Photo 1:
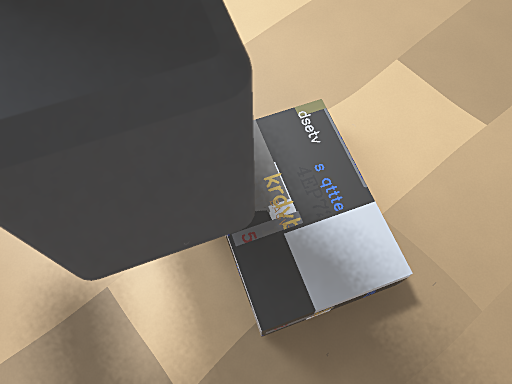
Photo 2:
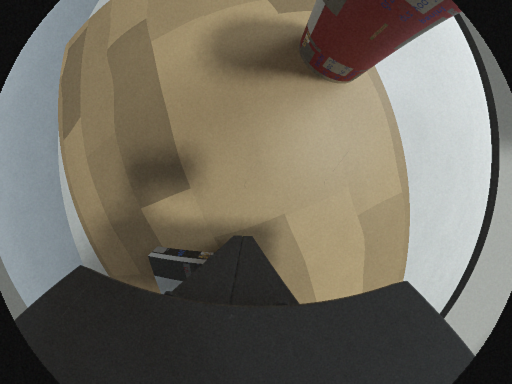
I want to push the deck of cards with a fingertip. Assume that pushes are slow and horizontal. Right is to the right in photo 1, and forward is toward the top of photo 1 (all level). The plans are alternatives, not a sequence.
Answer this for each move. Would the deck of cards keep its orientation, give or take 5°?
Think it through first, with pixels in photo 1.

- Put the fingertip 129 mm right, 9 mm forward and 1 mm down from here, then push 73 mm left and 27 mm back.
Center of mass: [293, 209]
Path: [460, 151] to [296, 208]
The line of the push goes through the center of mass.
That leaves almost no lever to turn it.
Answer: Yes.

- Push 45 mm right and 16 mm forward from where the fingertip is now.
Center of mass: [293, 209]
Path: [162, 170] to [267, 136]
Looking along the push, its line passes 36 mm left of the center of mass.
Pushing on the left turns it clockwise.
Answer: No.

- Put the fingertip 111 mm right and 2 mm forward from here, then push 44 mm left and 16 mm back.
Center of mass: [293, 209]
Path: [421, 165] to [320, 200]
Looking along the push, its line passes 1 mm left of the center of mass.
That leaves almost no lever to turn it.
Answer: Yes.

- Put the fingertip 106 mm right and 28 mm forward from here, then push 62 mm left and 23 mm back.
Center of mass: [293, 209]
Path: [401, 114] to [265, 158]
Looking along the push, its line passes 26 mm right of the center of mass.
Pushing on the right turns it counterclockwise.
Answer: No.

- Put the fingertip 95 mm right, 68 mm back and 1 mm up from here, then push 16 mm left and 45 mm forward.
Center of mass: [293, 209]
Path: [408, 335] to [352, 219]
Looking along the push, its line passes 20 mm right of the center of mass.
Pushing on the right turns it counterclockwise.
Answer: No.

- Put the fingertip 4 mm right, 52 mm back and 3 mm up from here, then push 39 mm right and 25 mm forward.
Center of mass: [293, 209]
Path: [159, 291] to [264, 226]
Looking along the push, its line passes 1 mm right of the center of mass.
That leaves almost no lever to turn it.
Answer: Yes.
